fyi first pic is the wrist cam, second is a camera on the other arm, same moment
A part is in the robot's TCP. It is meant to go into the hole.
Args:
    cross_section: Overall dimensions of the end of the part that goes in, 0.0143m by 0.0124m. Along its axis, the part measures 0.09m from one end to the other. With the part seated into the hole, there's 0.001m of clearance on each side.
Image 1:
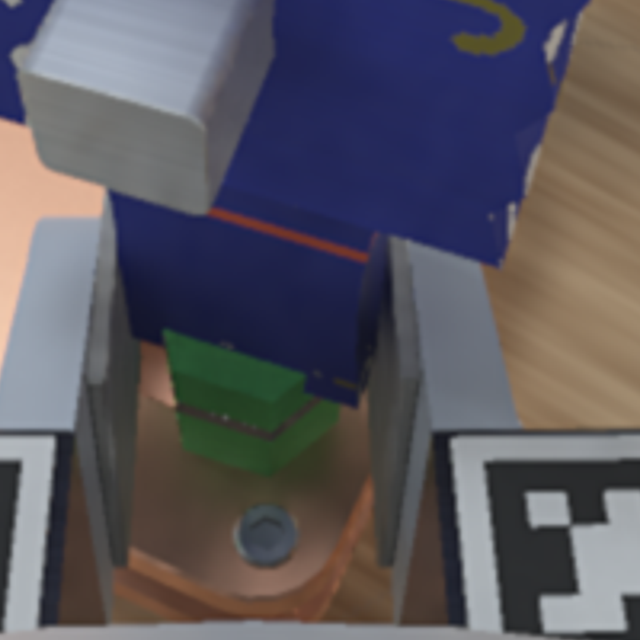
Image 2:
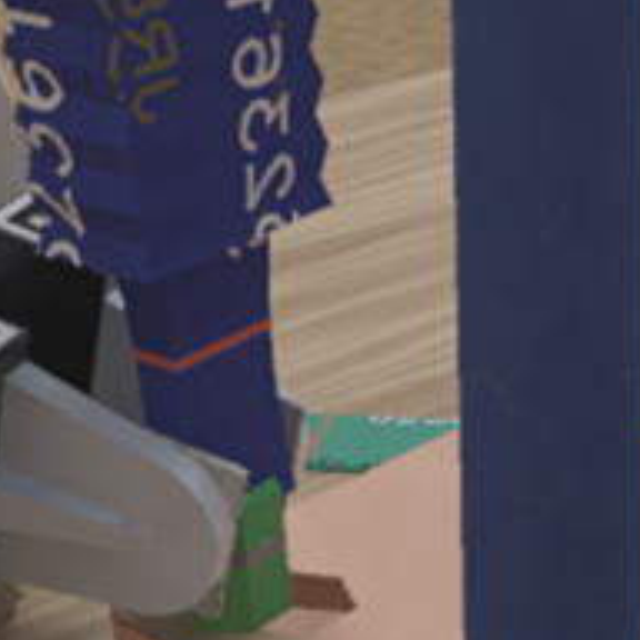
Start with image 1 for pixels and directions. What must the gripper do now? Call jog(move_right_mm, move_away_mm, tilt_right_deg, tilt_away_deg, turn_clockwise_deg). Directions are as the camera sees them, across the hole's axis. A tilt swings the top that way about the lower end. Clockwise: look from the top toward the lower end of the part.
jog(-3.4, 6.2, 0, 0, 6)

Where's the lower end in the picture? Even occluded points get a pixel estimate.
x=252, y=396

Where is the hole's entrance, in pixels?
x=207, y=328

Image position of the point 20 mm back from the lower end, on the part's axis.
x=252, y=287

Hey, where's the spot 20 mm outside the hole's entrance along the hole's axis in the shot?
x=199, y=209

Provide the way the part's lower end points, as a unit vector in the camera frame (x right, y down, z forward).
[-0.01, 0.41, 0.91]

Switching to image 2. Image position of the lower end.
x=237, y=608

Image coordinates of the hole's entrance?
x=293, y=601

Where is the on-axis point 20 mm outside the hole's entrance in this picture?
x=278, y=456

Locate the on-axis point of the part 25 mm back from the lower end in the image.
x=214, y=423

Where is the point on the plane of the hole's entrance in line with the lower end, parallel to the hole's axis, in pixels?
x=237, y=609

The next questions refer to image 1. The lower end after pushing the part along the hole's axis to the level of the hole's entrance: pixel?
x=252, y=397
